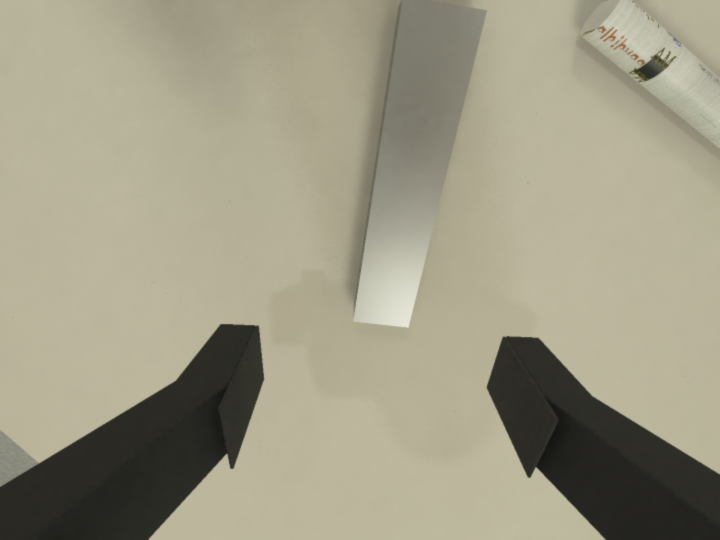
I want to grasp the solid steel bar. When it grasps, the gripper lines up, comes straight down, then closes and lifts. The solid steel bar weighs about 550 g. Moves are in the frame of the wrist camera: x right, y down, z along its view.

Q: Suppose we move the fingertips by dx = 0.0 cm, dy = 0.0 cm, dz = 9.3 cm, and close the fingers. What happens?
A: It swings in the fingers, since they grip too far from its center of mass.

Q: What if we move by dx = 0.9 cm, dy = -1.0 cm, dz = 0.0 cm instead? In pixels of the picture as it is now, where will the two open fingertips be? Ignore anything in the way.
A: (294, 317) and (525, 327)
